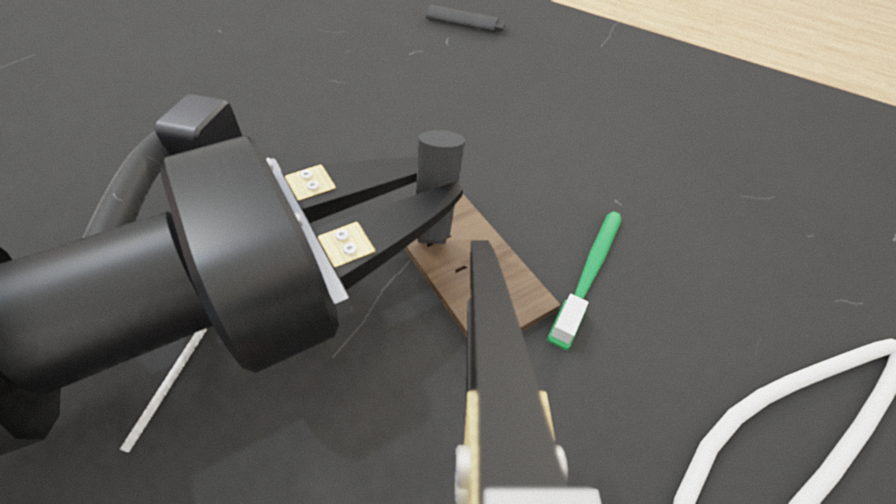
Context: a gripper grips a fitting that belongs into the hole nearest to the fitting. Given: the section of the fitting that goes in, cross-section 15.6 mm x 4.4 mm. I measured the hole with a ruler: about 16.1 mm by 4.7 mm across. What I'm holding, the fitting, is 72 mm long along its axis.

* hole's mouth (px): (437, 239)
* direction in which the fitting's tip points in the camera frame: [-0.09, 0.55, 0.83]

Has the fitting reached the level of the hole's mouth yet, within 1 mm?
yes
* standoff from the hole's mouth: 0.5 mm
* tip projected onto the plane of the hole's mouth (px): (431, 241)
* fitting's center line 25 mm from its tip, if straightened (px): (432, 209)

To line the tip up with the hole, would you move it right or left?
right

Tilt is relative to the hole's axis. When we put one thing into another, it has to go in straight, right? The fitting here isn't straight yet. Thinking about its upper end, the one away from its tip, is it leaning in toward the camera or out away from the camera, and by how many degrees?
In toward the camera, 4 degrees.

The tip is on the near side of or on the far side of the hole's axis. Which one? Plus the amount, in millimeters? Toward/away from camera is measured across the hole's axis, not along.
near side, 1.9 mm

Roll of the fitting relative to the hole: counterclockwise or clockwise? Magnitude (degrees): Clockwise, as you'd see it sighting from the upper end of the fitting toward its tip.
clockwise, 31 deg
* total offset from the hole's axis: 3.8 mm
